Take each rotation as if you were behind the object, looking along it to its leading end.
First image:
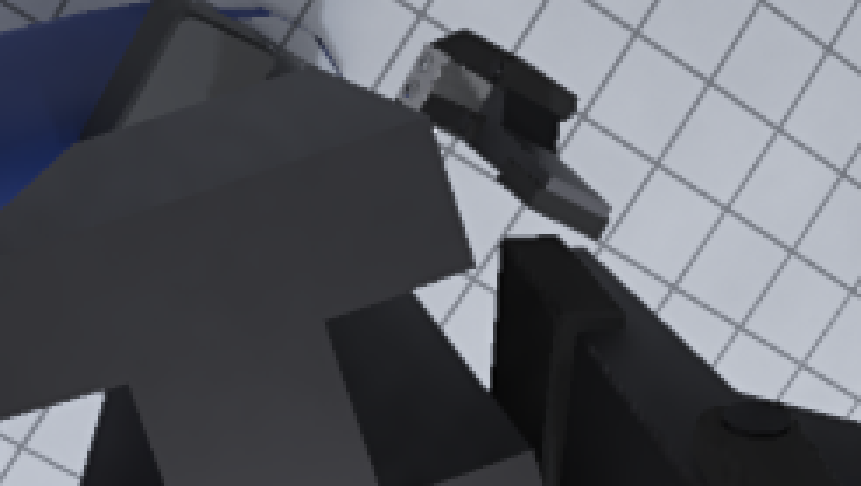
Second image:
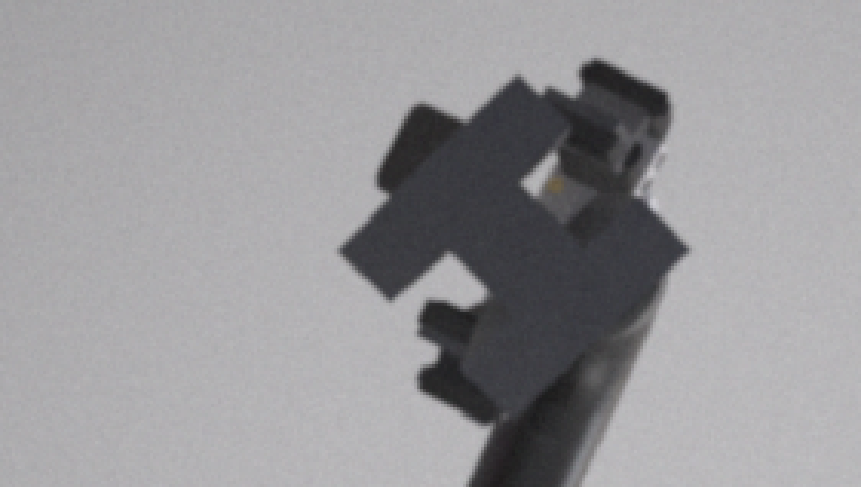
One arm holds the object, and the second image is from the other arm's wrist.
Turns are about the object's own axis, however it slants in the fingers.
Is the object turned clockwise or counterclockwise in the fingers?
Counterclockwise
